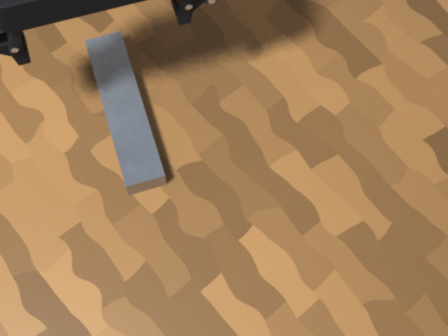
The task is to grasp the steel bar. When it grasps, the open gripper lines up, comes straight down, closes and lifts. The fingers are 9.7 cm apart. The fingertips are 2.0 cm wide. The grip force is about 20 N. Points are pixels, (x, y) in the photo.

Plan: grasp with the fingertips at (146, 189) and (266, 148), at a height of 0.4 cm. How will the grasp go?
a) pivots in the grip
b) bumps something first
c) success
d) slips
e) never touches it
b
